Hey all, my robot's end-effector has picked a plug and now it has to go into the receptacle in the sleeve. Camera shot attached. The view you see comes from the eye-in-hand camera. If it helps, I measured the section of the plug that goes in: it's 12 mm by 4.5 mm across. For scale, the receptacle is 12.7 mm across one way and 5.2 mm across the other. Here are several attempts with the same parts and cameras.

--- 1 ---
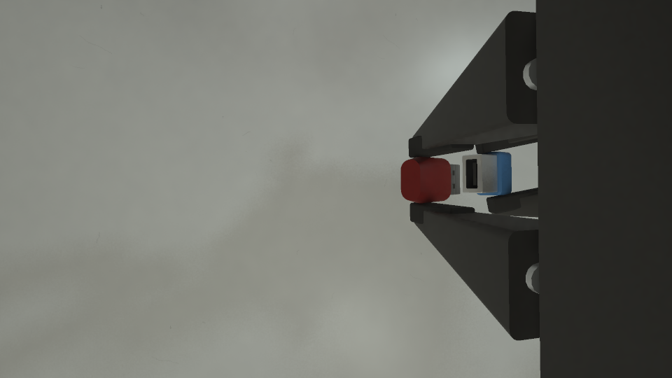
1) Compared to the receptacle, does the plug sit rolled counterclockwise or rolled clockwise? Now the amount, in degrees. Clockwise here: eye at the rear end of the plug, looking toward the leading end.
0.0°
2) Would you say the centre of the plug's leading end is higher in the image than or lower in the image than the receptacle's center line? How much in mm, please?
Lower, 2.2 mm
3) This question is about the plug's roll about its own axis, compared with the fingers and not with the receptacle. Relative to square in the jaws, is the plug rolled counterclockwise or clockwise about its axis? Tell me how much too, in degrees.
0.0°
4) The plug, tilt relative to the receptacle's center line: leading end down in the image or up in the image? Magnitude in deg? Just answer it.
Down, 0.6°

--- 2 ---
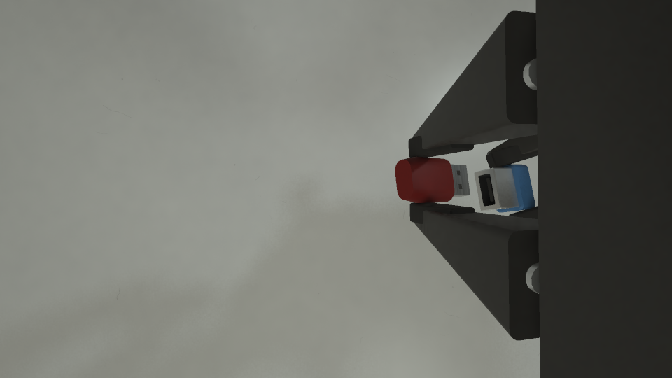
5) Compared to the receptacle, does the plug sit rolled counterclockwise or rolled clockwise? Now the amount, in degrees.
Clockwise, 1.1°
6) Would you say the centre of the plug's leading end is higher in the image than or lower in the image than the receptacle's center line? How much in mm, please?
Higher, 4.0 mm
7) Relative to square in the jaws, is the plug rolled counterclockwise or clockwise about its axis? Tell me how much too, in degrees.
Counterclockwise, 9.1°
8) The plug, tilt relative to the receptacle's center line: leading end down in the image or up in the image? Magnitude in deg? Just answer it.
Down, 2.1°

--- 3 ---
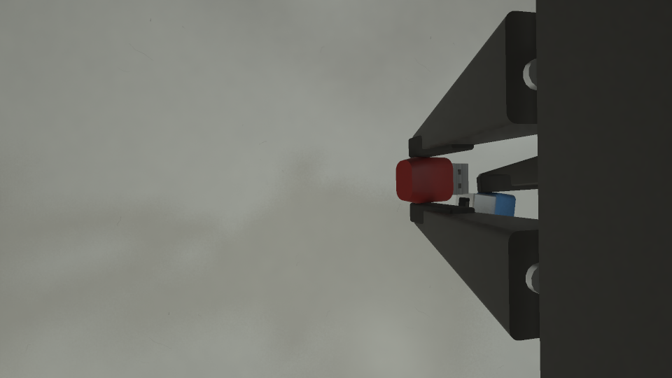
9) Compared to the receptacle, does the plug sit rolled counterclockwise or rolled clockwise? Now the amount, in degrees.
Counterclockwise, 2.5°
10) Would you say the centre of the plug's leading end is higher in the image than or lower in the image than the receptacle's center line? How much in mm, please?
Higher, 13.6 mm
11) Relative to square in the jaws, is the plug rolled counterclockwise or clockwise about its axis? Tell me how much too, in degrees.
0.0°
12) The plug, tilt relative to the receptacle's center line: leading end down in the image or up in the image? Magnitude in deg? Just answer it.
Up, 7.0°

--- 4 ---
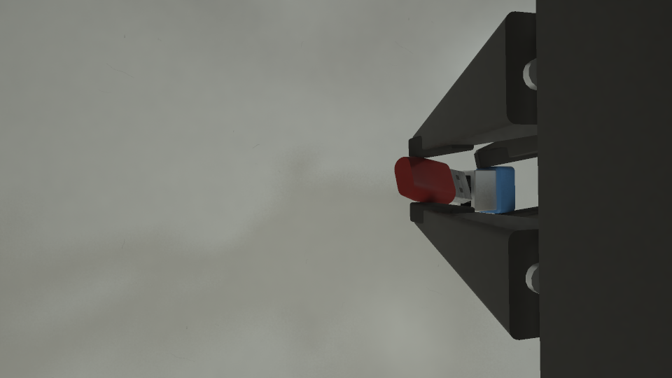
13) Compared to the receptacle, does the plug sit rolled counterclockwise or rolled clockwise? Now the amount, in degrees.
Counterclockwise, 22.8°
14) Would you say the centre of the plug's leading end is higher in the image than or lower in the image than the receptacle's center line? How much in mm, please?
Higher, 1.3 mm
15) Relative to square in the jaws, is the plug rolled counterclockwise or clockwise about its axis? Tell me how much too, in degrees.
Counterclockwise, 22.5°
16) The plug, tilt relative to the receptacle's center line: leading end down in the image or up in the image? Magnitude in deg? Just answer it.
Down, 8.6°

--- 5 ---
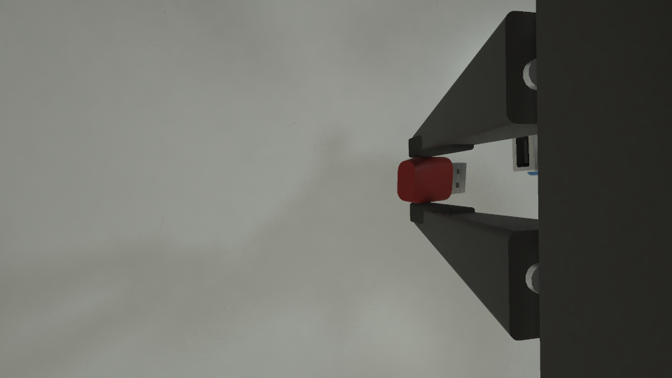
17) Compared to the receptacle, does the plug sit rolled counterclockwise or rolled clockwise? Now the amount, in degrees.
Clockwise, 6.8°
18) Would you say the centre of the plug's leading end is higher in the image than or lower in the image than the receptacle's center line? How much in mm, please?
Lower, 10.7 mm
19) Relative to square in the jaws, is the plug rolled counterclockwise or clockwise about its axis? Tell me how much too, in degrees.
Clockwise, 5.6°
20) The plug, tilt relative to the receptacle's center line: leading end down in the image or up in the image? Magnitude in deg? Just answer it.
Up, 1.0°

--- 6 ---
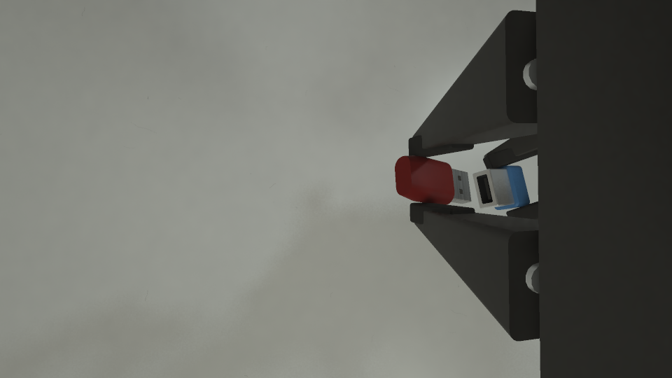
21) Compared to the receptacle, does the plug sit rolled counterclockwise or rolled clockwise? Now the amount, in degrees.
Counterclockwise, 1.5°
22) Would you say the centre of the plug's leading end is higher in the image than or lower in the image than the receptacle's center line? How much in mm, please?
Higher, 0.9 mm
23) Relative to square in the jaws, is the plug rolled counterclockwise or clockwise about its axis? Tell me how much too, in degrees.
Counterclockwise, 14.2°
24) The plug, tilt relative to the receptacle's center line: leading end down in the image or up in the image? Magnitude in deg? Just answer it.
Down, 9.6°

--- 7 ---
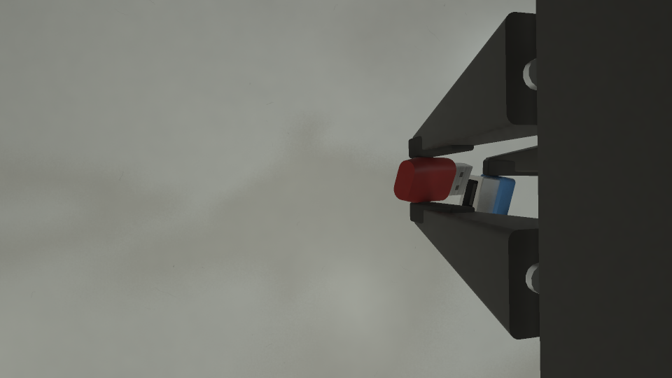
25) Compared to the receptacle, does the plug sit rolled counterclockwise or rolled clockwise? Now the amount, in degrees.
Clockwise, 10.2°
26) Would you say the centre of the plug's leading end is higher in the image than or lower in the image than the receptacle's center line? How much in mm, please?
Higher, 5.9 mm
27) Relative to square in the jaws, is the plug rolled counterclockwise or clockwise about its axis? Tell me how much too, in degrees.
Clockwise, 22.1°
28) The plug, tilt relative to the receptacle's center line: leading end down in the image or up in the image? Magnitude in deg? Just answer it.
Up, 5.8°

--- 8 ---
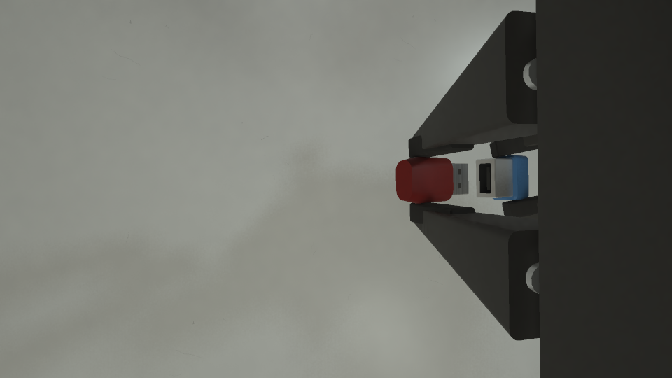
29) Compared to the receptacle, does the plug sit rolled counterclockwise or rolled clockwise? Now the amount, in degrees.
0.0°
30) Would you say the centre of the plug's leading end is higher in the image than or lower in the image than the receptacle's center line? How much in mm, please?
0.0 mm
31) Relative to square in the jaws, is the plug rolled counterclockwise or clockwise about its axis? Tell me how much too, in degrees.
0.0°
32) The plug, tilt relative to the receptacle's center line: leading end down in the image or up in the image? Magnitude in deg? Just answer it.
0.0°
